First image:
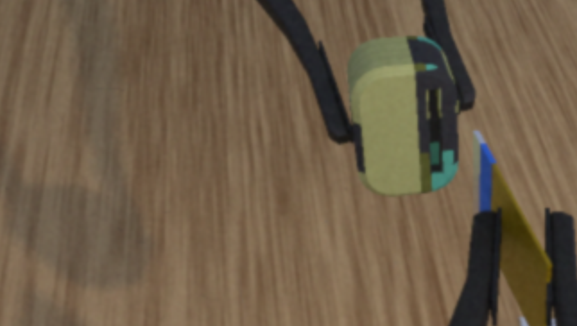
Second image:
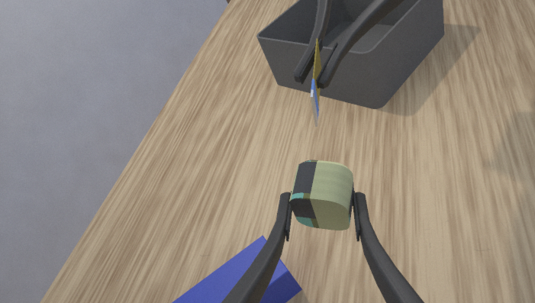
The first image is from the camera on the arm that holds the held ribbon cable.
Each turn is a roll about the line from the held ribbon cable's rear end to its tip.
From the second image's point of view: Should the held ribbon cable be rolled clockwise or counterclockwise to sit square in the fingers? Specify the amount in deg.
2 deg clockwise
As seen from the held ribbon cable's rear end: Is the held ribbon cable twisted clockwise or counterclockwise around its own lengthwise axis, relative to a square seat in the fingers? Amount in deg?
2 deg clockwise
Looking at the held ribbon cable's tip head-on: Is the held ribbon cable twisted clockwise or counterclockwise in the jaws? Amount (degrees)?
2 deg counterclockwise
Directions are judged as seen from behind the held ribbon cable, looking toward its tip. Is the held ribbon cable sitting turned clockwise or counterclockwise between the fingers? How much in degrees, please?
2 deg clockwise
